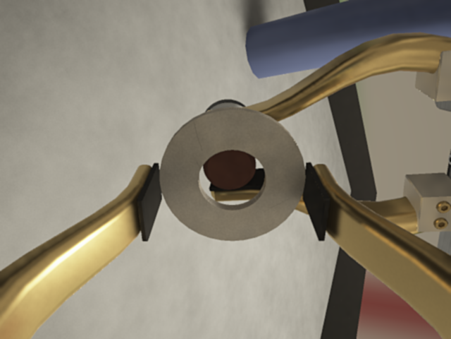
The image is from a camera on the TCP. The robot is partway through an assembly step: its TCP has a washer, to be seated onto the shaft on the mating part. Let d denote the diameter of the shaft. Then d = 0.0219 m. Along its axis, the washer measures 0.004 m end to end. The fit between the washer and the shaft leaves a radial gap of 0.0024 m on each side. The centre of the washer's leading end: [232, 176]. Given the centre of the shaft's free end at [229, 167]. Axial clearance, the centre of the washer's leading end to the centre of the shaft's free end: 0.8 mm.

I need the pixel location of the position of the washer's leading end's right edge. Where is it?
[303, 172]

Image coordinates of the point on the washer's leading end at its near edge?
[228, 107]

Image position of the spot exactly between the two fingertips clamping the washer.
[232, 180]

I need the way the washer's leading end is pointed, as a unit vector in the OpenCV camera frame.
[0.01, -0.43, 0.90]

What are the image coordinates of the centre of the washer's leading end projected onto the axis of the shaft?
[229, 168]

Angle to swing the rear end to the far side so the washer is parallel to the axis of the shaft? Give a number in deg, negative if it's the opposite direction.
-1

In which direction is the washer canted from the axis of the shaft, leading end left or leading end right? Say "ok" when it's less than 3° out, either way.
ok

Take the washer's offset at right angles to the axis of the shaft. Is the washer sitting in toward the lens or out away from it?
out

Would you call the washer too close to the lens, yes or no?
No
